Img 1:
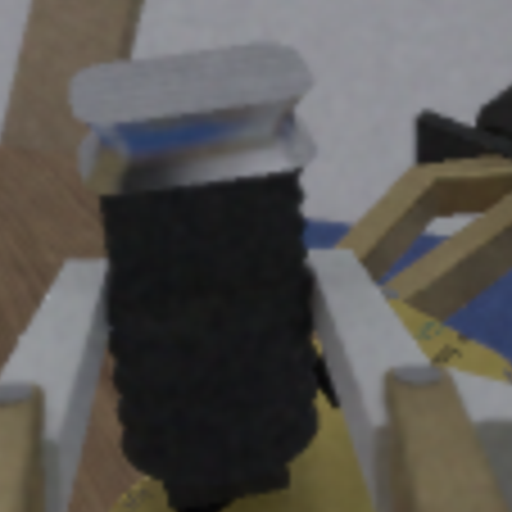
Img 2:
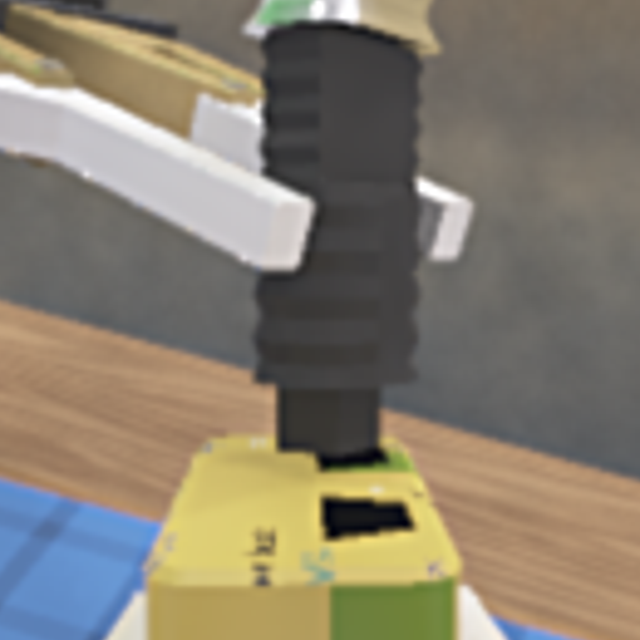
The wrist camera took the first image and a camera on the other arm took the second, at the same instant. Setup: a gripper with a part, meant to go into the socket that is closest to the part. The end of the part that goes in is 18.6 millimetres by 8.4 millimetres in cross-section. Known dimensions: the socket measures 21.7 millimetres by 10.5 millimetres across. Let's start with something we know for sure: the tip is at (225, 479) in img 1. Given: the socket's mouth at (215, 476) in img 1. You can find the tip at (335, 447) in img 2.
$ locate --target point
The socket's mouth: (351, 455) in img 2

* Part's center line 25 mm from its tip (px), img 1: (213, 348)
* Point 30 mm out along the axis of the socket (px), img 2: (349, 250)
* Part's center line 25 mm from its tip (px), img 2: (340, 276)
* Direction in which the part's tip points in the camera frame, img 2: [-0.02, 1.00, 0.06]
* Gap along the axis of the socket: 1.3 mm
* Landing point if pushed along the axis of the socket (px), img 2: (335, 455)
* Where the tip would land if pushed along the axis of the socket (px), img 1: (225, 485)
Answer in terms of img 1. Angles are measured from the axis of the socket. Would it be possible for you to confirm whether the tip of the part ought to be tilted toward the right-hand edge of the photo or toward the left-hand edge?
It ought to be tilted toward the left-hand edge.
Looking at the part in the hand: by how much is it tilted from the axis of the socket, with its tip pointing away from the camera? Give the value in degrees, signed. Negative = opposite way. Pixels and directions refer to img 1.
-1.3
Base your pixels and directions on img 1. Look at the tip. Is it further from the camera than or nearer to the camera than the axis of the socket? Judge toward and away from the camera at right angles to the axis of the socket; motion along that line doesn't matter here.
Nearer
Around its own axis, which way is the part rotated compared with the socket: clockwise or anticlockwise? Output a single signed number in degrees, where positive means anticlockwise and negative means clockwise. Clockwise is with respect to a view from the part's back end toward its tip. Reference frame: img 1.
-35.6
